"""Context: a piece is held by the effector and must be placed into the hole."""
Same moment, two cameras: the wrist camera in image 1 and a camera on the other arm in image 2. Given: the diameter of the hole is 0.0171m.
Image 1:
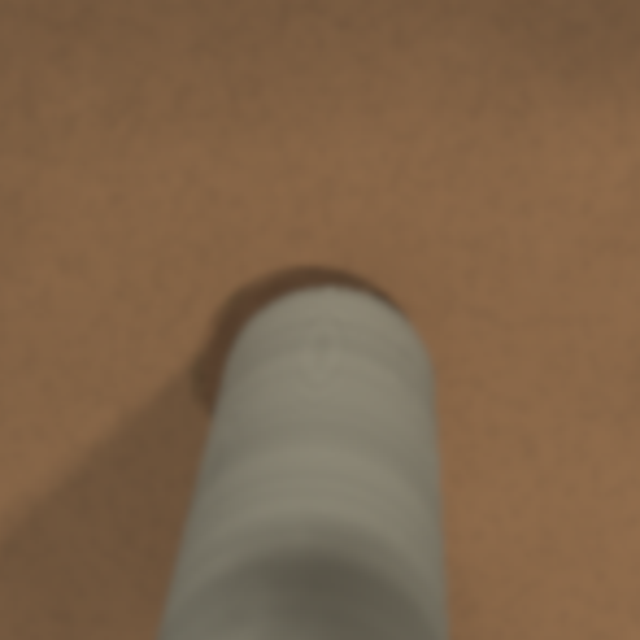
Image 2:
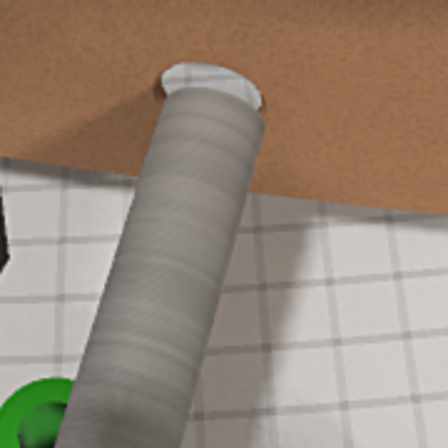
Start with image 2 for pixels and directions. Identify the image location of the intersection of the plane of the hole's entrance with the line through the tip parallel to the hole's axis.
(218,101)
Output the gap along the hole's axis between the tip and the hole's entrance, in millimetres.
3.1 mm
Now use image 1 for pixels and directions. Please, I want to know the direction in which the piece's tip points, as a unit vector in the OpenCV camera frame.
[0.06, -0.31, 0.95]
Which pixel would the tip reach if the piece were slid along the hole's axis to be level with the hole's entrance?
(328,380)
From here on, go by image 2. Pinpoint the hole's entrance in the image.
(209,100)
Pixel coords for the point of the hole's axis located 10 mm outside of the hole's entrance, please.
(196,150)
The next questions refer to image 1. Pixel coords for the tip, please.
(329,389)
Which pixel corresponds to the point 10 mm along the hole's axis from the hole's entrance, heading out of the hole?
(310,411)
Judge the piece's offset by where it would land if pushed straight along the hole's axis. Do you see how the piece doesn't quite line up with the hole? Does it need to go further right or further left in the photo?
It needs to go further left.
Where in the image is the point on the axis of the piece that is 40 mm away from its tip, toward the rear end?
(309,597)
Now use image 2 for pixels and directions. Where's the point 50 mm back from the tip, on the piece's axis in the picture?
(129,407)
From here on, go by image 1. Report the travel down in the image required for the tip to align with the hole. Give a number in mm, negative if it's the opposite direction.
0.0
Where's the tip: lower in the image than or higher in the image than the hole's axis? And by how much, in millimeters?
0.0 mm
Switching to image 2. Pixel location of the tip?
(214,116)
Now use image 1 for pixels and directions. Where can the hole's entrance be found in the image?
(308,380)
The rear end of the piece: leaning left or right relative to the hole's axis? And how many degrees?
left, 3 degrees
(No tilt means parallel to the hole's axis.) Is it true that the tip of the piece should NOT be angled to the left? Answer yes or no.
no
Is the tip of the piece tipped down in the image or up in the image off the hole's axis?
up
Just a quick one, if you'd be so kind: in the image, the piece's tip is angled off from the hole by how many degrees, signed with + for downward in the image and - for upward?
-5°
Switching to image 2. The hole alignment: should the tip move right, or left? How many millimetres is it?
left, 1.5 mm
